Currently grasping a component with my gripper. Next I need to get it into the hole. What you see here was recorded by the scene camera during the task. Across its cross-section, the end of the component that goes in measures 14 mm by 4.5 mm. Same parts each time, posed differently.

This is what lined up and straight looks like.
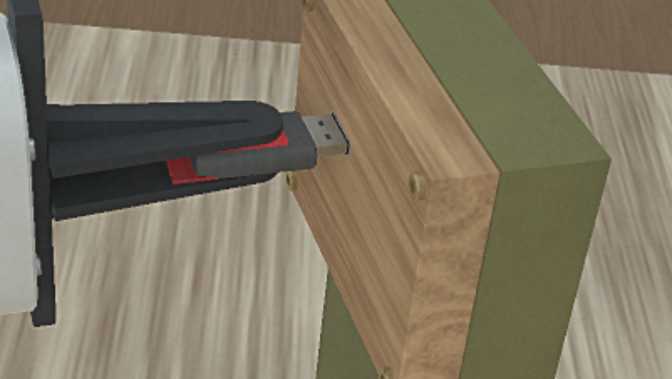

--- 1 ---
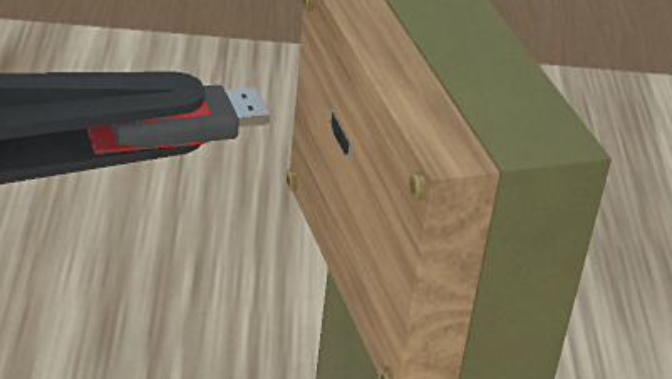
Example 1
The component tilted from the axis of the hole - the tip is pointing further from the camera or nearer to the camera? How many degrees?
Further, 1°

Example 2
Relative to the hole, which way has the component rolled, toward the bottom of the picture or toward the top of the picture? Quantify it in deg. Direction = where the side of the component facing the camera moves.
Up, 3°

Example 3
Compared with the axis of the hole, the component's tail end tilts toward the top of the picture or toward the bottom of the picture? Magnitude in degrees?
0°

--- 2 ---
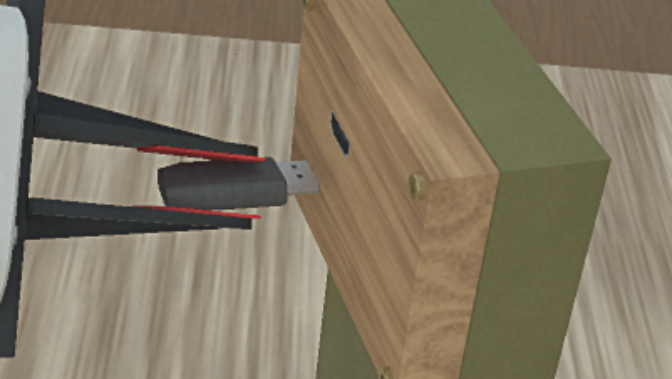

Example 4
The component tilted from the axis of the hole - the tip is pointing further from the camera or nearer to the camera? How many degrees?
Nearer, 2°

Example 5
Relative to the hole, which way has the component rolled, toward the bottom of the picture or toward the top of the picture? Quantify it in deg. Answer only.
Up, 12°

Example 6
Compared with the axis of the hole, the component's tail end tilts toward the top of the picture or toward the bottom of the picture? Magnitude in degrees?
Up, 3°

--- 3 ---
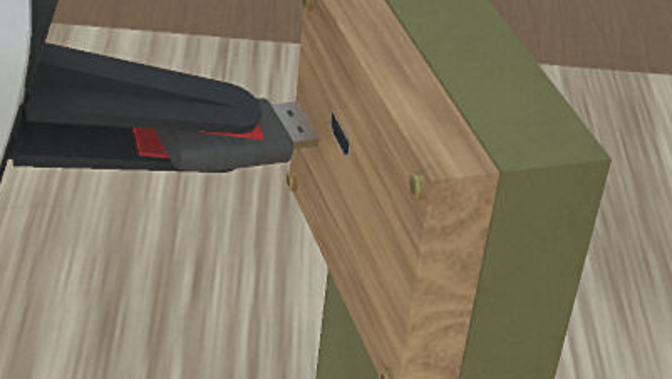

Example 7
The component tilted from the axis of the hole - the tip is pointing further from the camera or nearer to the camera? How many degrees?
Further, 14°

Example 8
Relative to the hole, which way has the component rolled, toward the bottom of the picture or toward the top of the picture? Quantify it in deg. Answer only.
Down, 11°

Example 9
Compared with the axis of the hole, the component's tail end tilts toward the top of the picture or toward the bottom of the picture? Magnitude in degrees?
Down, 1°

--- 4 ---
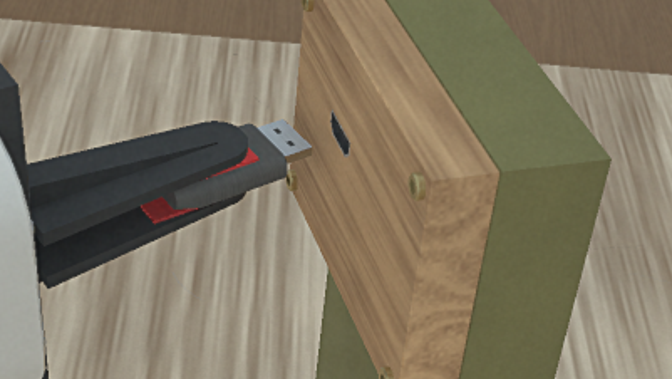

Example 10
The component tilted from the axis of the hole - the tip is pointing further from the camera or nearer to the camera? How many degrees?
Further, 12°

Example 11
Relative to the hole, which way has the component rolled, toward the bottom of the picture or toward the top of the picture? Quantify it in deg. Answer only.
0°

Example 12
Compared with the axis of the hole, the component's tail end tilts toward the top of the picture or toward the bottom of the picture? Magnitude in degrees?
Down, 12°

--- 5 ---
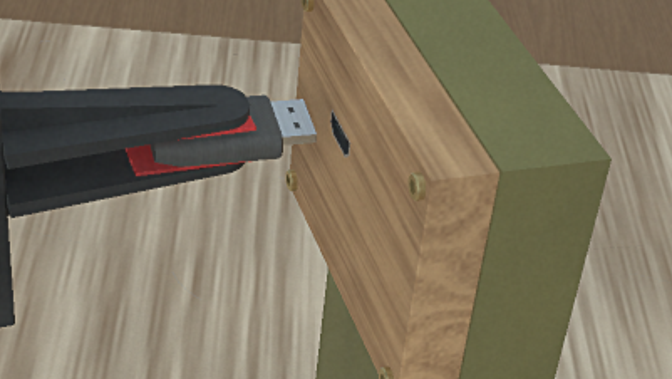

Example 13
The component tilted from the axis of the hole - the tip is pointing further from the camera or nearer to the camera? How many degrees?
Nearer, 3°

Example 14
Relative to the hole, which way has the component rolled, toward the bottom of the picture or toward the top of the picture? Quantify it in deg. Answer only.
Down, 4°

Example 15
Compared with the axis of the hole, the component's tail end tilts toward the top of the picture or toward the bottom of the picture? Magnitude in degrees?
Up, 1°

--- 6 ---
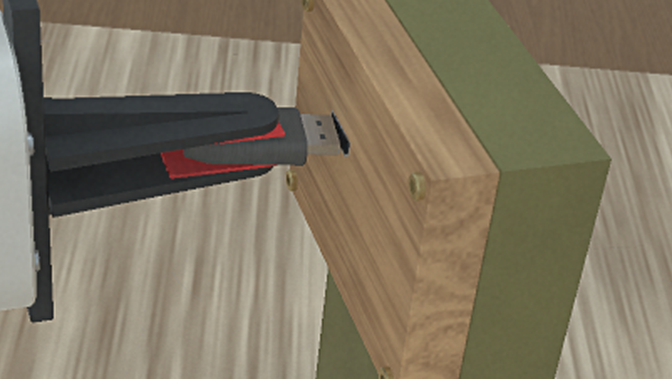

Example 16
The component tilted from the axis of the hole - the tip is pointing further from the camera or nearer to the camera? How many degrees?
Nearer, 5°

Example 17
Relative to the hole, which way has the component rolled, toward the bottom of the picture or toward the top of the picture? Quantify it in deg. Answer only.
0°

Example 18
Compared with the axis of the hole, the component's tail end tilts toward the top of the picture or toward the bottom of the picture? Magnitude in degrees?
Up, 7°

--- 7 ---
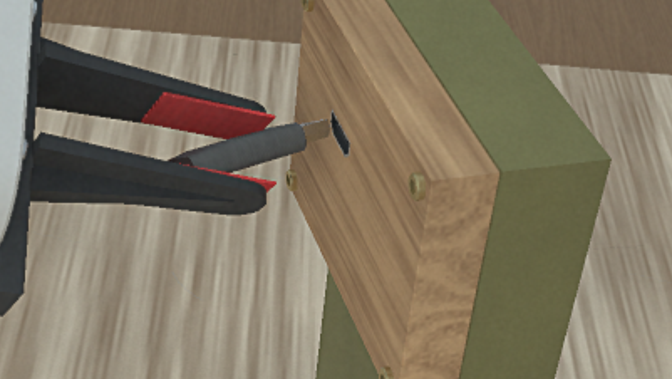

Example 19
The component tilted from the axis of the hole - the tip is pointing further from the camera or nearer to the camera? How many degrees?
Further, 14°

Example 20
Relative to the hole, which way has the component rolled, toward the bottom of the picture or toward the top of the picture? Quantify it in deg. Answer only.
Up, 36°

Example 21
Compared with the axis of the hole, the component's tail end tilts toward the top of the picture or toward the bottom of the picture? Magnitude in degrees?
Down, 9°
